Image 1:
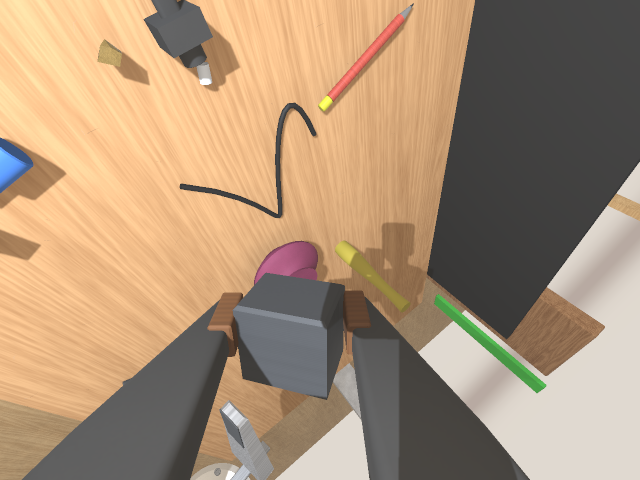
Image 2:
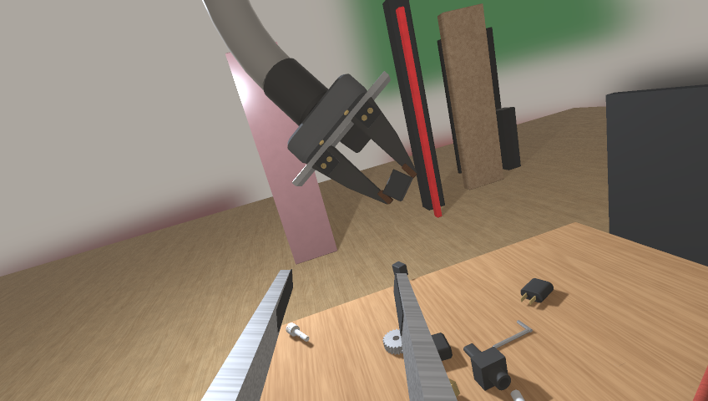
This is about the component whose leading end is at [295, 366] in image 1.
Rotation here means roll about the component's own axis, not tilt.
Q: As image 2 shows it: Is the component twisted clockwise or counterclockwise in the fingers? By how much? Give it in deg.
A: 17 degrees counterclockwise
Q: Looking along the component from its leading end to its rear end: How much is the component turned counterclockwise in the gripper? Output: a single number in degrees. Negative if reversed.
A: 17
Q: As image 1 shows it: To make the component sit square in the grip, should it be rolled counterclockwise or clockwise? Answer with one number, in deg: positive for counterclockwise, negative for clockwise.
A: 17
